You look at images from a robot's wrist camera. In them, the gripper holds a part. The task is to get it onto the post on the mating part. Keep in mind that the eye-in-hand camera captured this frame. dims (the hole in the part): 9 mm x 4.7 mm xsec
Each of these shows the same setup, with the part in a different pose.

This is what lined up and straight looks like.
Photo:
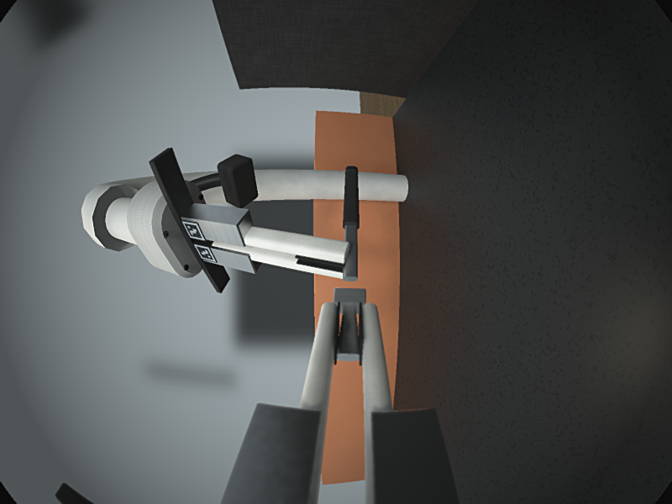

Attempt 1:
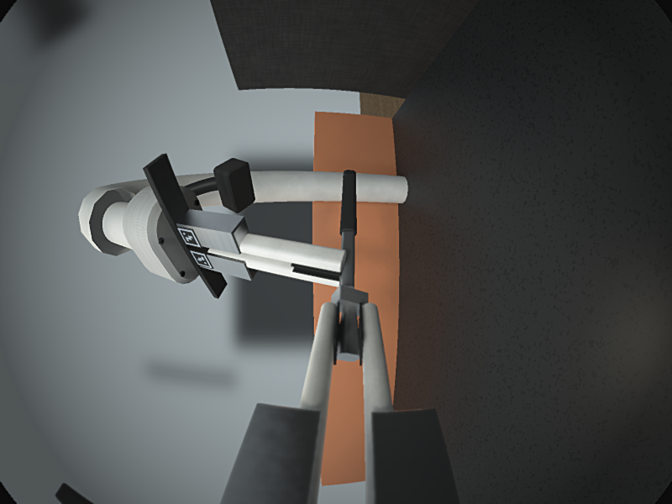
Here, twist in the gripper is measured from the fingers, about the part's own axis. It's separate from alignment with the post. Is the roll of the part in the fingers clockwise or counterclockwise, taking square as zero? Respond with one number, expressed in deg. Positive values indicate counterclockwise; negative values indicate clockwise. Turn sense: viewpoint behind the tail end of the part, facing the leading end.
-26
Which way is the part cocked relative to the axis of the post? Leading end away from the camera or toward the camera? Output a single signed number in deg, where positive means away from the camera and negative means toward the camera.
0
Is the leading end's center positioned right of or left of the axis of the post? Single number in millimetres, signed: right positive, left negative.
+1.6
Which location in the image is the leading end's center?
(349, 294)

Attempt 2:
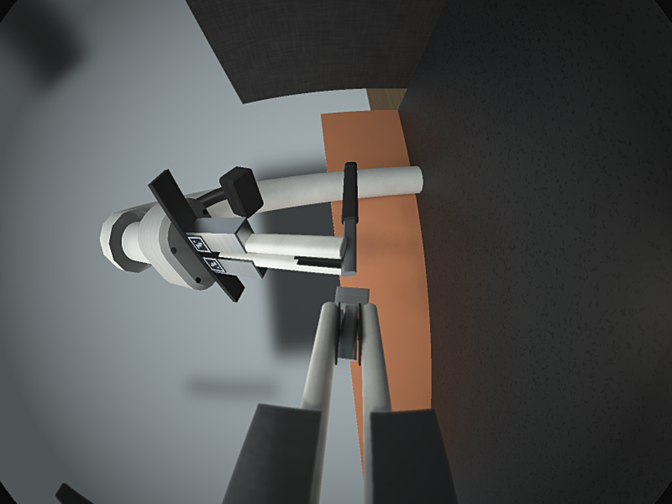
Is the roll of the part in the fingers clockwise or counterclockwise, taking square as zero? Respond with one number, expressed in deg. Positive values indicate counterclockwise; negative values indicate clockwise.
+5
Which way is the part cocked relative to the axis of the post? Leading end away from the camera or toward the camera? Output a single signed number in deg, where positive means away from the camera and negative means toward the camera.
-15
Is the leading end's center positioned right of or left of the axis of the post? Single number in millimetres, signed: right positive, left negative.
+2.7
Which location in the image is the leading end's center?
(353, 291)

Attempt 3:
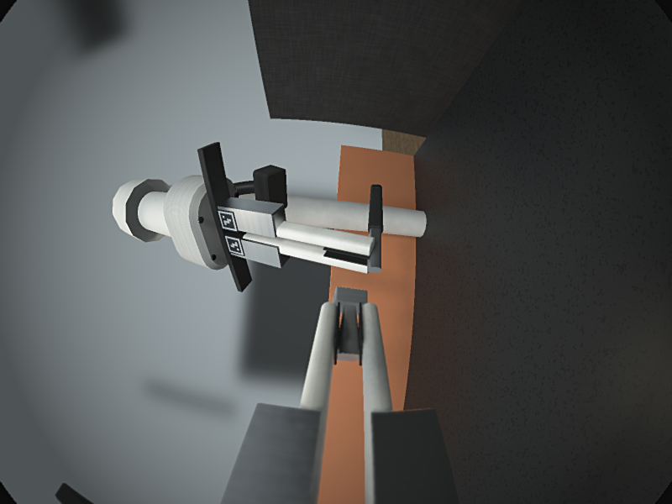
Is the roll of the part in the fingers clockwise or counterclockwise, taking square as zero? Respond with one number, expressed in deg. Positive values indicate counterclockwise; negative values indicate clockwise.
-11
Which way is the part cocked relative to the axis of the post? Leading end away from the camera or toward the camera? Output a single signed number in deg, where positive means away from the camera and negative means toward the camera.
-9
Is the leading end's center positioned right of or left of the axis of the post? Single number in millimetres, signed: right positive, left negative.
-12.0
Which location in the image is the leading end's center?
(349, 294)

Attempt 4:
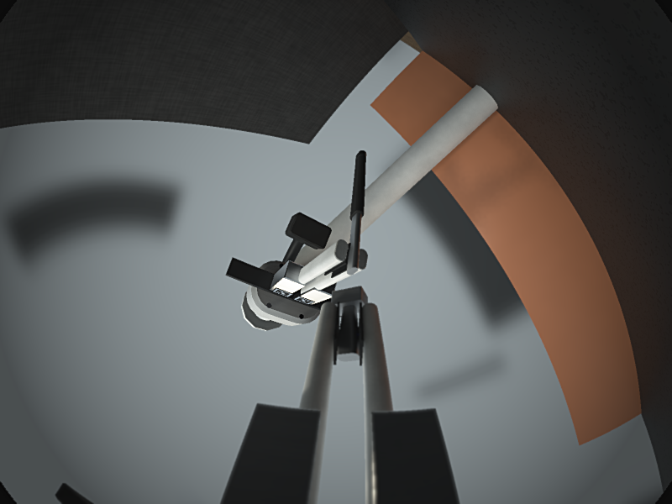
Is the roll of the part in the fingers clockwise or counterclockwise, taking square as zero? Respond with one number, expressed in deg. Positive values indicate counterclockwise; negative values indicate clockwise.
+21
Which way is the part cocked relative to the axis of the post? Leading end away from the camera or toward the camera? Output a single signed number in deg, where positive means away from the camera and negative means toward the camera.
+5
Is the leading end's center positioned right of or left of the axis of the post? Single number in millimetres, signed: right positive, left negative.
-0.1
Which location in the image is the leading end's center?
(350, 294)

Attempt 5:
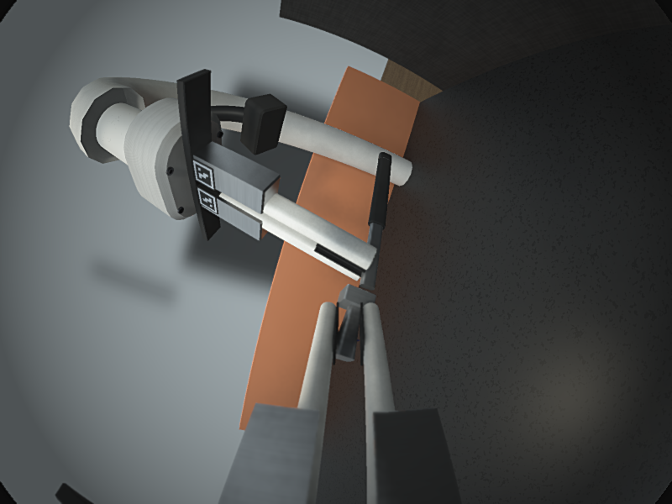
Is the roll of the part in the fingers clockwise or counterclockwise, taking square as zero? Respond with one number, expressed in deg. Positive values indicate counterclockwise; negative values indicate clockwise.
-23
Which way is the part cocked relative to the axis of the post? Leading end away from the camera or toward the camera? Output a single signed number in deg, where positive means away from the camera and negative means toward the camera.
+1
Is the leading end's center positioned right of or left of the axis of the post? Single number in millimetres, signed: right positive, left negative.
-4.1
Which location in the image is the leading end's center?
(357, 293)

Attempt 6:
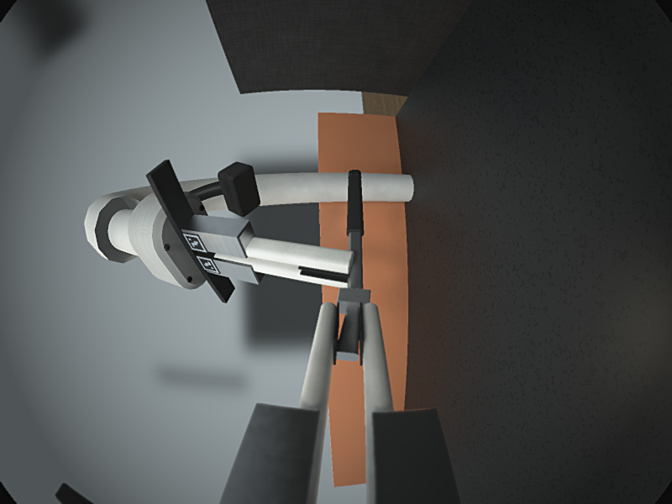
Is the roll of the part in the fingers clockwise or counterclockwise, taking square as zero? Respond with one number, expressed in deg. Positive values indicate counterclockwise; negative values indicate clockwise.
+2
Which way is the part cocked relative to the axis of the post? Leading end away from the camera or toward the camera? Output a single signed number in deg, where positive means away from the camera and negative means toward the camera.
+2
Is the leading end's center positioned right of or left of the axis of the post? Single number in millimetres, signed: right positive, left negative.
-0.1
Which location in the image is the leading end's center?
(354, 295)

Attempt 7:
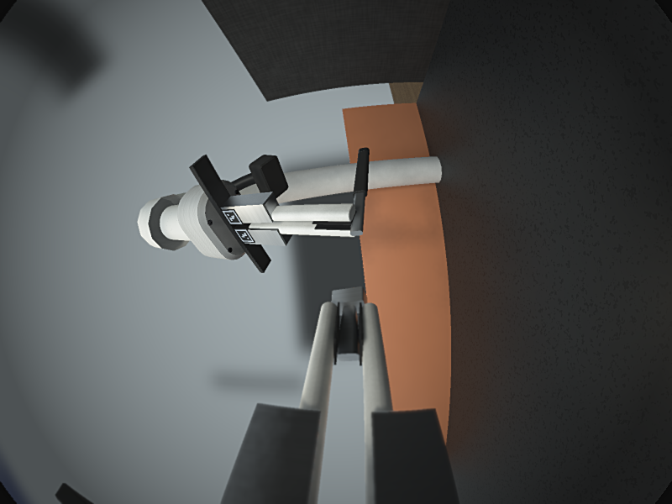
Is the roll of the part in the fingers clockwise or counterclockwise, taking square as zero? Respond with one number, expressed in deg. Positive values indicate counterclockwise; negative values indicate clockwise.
+16
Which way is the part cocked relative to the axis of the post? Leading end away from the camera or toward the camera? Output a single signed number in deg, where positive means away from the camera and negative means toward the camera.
+1
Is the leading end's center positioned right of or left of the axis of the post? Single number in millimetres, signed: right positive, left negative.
+0.1
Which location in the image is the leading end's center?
(350, 294)
